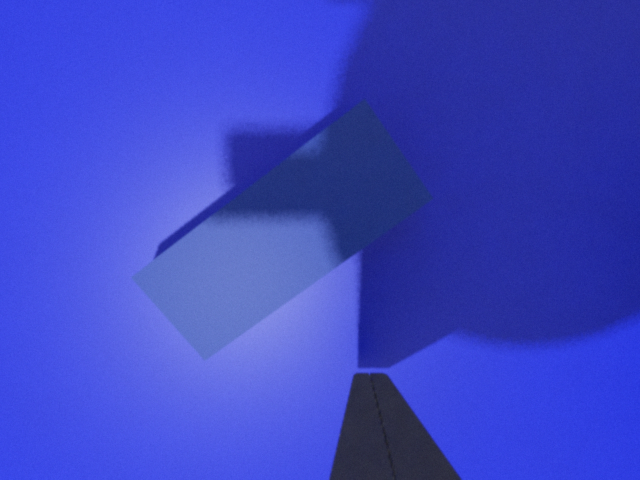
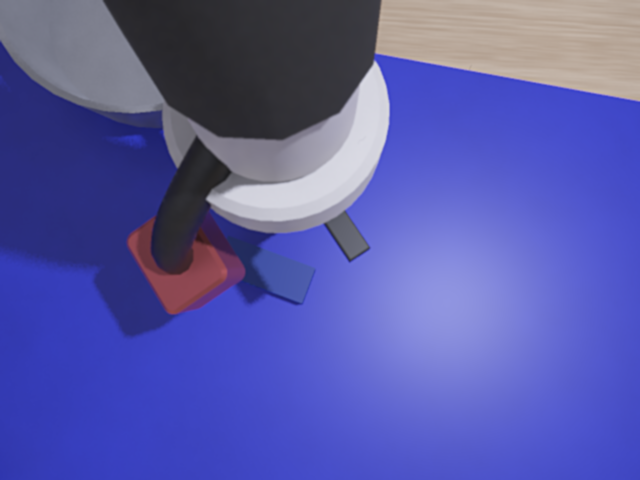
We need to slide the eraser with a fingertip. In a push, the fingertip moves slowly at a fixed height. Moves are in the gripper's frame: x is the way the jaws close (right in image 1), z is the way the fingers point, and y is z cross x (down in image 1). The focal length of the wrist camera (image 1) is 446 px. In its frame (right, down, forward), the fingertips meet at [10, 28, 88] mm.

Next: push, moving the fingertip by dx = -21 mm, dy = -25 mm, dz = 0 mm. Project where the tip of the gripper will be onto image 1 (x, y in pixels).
[260, 263]

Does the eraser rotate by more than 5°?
Yes.

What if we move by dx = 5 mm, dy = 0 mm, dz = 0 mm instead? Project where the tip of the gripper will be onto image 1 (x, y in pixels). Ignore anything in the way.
[393, 381]
